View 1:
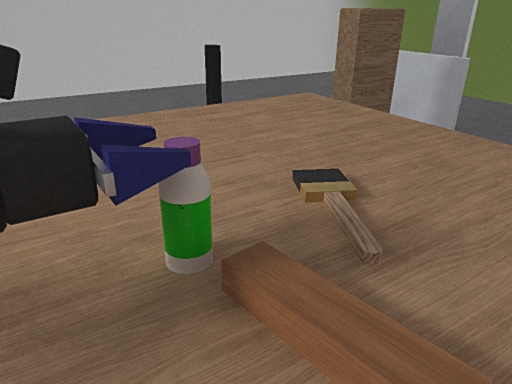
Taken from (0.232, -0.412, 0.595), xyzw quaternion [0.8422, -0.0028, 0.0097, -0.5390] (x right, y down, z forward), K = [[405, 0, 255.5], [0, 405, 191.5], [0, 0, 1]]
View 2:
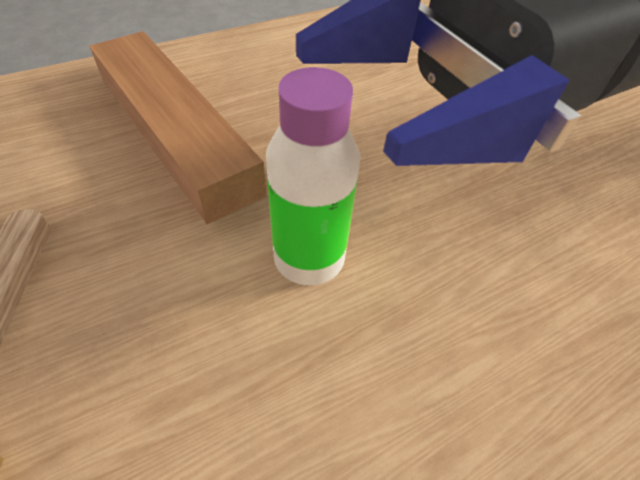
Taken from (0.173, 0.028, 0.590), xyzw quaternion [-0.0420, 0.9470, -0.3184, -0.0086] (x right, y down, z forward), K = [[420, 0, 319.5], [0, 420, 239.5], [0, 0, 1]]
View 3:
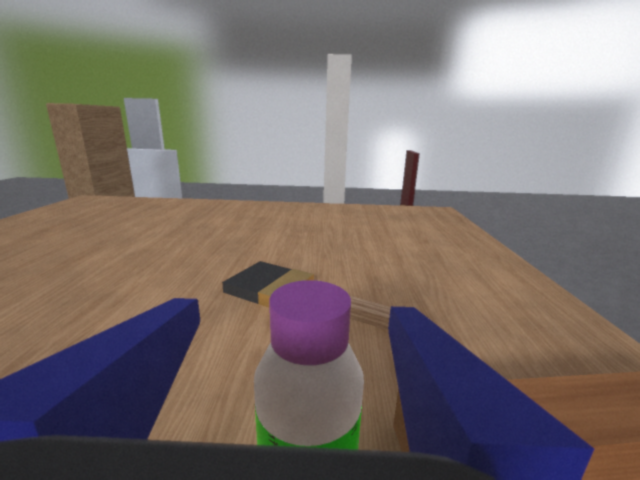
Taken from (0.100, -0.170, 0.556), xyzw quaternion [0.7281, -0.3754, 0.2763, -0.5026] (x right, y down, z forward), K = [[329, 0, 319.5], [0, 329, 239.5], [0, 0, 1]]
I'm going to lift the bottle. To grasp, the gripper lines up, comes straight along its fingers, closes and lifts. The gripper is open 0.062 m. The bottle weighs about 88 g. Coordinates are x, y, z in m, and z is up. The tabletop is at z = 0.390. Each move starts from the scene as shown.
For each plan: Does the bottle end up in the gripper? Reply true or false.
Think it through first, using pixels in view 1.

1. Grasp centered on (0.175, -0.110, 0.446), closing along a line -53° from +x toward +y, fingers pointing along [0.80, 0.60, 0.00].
Open fingertips: (161, 189) and (197, 215)
Their height above the table: 0.056 m
Way in: clear.
The fingers overlap it by 0.017 m from their tips.
Width at the pads: 0.040 m
Once gripped, the pads press on it about 10° from head-on.
Weight: about 88 g
Center of mass: (186, 211)
The pads can hold that.
Answer: true

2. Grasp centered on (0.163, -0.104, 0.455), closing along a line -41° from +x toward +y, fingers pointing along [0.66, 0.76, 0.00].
Open fingertips: (142, 179) and (189, 199)
Their height above the table: 0.065 m
Way in: a finger hits the bottle at (180, 208).
Answer: false

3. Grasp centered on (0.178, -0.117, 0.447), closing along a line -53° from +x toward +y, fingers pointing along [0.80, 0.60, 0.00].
Open fingertips: (163, 191) and (200, 219)
Their height above the table: 0.057 m
Way in: clear.
The fingers overlap it by 0.015 m from their tips.
Width at the pads: 0.038 m
Once gripped, the pads press on it about 15° from head-on.
Weight: about 88 g
Center of mass: (186, 211)
The pads can hold that.
Answer: true

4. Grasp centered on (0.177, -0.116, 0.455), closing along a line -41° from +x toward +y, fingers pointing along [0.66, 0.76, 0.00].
Open fingertips: (156, 184) and (206, 206)
Their height above the table: 0.065 m
Way in: clear.
The fingers overlap it by 0.015 m from their tips.
Width at the pads: 0.039 m
Once gripped, the pads press on it about 15° from head-on.
Weight: about 88 g
Center of mass: (186, 211)
The pads can hold that.
Answer: true

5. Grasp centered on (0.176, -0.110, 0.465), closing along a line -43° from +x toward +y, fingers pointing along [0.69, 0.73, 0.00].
Open fingertips: (155, 170) and (203, 191)
Their height above the table: 0.075 m
Way in: clear.
The fingers overlap it by 0.019 m from their tips.
Width at the pads: 0.040 m
Once gripped, the pads press on it about 5° from head-on.
Weight: about 88 g
Center of mass: (186, 211)
The pads can hold that.
Answer: true

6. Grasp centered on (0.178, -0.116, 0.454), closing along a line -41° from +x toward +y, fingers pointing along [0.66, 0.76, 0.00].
Open fingertips: (157, 186) and (208, 208)
Their height above the table: 0.064 m
Way in: clear.
The fingers overlap it by 0.016 m from their tips.
Width at the pads: 0.039 m
Once gripped, the pads press on it about 10° from head-on.
Weight: about 88 g
Center of mass: (186, 211)
The pads can hold that.
Answer: true
